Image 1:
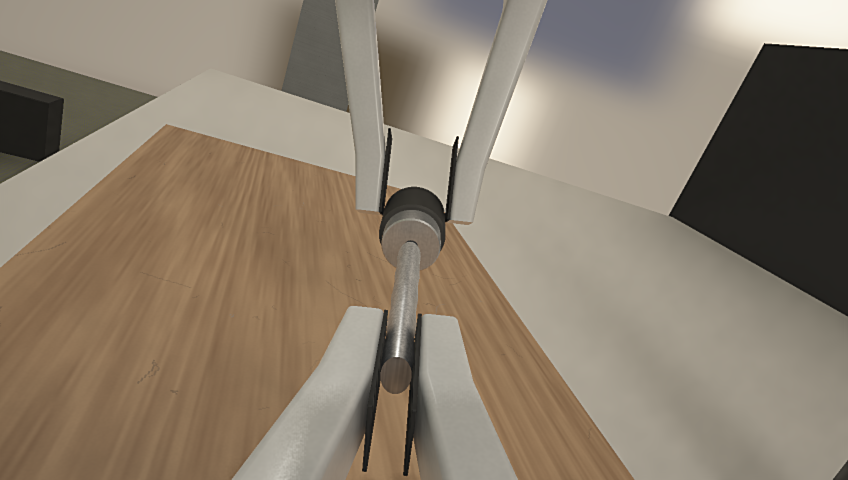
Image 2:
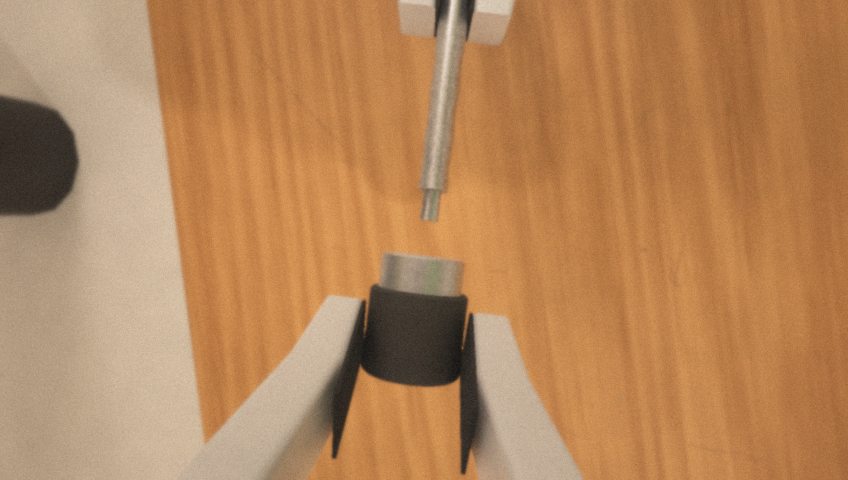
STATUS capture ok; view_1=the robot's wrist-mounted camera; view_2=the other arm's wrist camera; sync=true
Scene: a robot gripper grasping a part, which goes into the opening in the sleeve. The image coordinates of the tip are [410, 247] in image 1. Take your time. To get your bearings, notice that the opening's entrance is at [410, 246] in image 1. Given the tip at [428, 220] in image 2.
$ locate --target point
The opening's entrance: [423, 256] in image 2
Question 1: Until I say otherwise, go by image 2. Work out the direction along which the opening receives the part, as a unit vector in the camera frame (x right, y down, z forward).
[-0.12, 0.99, -0.02]
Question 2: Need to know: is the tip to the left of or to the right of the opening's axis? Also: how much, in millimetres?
0.2 mm right
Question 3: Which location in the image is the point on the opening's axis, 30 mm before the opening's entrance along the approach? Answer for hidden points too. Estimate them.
[441, 111]
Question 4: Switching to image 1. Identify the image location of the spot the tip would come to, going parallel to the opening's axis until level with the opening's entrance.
[411, 236]
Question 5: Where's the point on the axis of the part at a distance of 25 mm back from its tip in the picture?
[404, 296]
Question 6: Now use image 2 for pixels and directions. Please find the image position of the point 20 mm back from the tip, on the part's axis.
[440, 121]
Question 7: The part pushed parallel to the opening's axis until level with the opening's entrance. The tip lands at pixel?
[424, 256]
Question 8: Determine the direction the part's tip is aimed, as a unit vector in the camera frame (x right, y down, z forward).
[-0.12, 0.99, -0.02]
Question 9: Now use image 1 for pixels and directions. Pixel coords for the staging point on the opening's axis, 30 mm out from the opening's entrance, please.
[404, 302]
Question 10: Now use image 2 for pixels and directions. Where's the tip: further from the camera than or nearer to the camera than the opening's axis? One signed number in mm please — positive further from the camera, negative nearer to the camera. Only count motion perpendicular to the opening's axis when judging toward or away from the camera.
-3.2
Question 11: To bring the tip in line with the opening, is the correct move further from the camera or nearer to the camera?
Further
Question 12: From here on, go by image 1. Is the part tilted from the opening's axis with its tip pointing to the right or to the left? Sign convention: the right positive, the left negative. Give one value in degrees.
0
